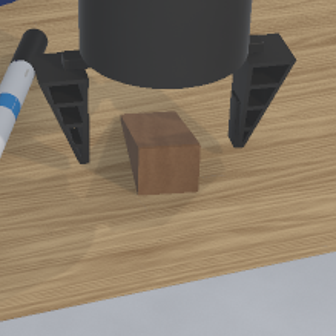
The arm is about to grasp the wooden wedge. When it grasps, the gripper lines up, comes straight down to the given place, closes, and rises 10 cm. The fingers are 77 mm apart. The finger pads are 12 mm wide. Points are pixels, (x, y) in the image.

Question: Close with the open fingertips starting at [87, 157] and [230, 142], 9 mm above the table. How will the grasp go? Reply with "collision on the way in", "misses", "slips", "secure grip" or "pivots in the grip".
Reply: secure grip
